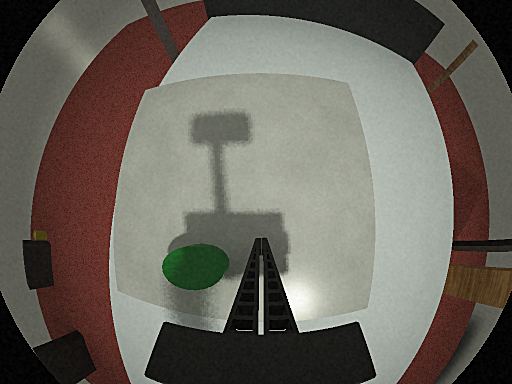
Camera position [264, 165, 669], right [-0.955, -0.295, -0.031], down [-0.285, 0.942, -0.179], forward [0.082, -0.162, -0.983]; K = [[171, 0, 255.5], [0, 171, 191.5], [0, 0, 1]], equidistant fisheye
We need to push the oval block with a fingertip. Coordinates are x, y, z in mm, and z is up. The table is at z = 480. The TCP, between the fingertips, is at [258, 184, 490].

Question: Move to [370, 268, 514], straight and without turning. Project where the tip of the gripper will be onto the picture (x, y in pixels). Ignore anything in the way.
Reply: [142, 276]

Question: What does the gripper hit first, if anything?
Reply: The oval block

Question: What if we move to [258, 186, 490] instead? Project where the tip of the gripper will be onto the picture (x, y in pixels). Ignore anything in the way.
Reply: [260, 242]
